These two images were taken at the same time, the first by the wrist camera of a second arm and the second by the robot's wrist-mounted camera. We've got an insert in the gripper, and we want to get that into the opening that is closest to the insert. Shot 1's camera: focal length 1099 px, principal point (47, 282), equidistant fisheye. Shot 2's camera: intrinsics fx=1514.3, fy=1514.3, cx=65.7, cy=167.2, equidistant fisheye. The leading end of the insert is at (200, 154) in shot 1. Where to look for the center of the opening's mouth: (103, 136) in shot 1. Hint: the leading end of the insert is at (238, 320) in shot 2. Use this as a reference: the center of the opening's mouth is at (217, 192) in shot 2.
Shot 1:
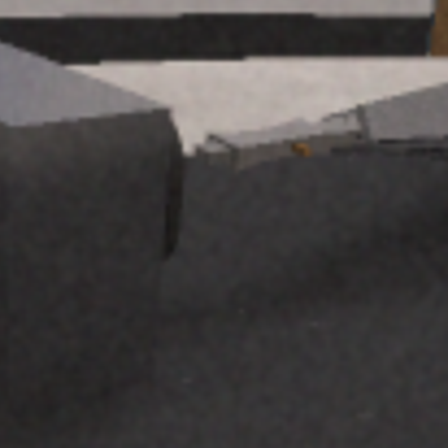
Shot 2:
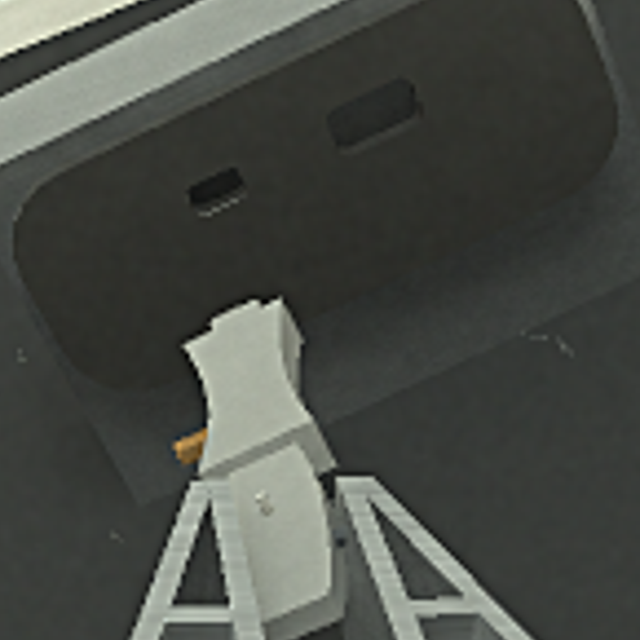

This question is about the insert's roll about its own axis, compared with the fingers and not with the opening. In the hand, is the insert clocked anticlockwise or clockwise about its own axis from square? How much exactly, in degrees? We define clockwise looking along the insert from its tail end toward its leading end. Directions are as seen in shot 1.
Anticlockwise, 28 degrees

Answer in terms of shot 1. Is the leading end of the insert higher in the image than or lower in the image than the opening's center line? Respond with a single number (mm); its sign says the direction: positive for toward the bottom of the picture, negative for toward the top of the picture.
7.3
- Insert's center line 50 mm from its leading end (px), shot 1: (350, 130)
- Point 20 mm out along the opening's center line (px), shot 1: (174, 127)
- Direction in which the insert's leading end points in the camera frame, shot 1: [-0.87, 0.20, -0.45]
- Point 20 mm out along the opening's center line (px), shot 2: (232, 247)
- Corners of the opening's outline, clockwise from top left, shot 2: (185, 190), (235, 166), (249, 193), (199, 217)
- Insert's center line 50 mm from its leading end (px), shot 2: (280, 538)
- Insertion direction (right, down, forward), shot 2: [0.00, -0.33, 0.95]
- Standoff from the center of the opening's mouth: 26.1 mm
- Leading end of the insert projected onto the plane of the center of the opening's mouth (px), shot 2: (218, 241)
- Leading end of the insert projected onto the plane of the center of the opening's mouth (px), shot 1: (108, 168)
